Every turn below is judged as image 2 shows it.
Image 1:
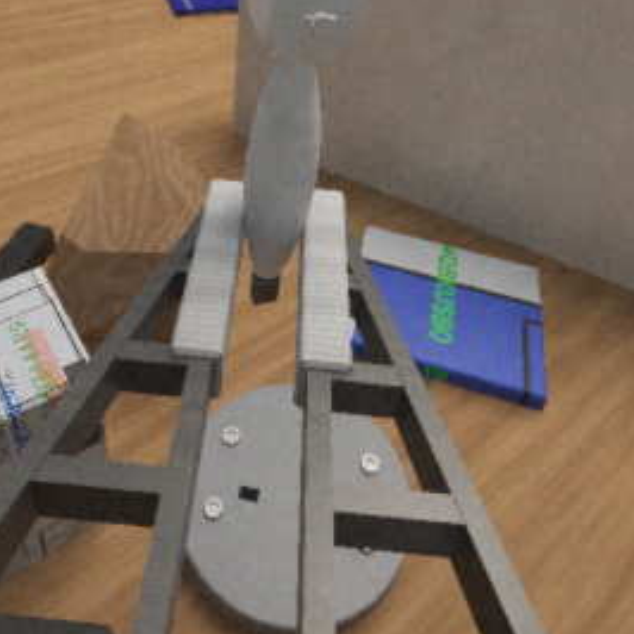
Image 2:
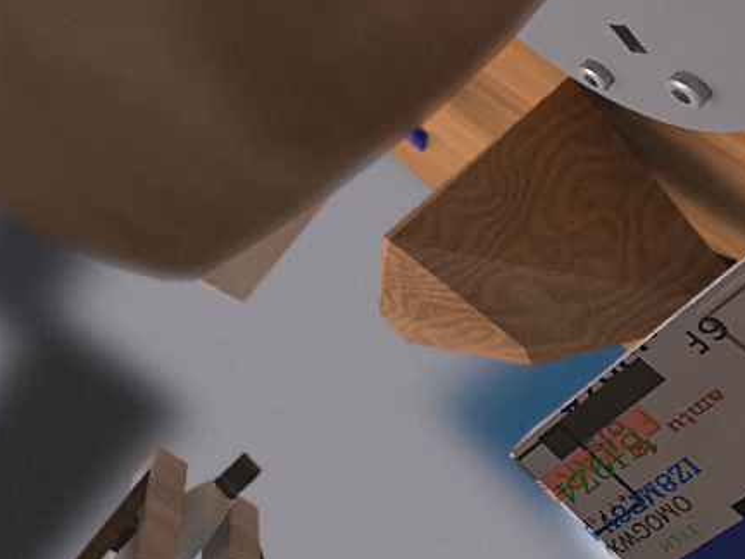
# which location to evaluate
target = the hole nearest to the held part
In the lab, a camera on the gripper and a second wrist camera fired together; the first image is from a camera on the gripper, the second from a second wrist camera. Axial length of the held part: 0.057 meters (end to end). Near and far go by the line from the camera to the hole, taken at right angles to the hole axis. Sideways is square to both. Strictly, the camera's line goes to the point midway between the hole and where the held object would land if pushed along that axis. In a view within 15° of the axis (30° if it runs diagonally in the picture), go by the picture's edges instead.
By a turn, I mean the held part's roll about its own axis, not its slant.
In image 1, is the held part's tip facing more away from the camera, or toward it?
Away
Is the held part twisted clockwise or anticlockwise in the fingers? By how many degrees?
Clockwise, 22.1°
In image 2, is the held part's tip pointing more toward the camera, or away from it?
Toward
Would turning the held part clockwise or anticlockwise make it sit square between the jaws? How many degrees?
Anticlockwise, 22.1°
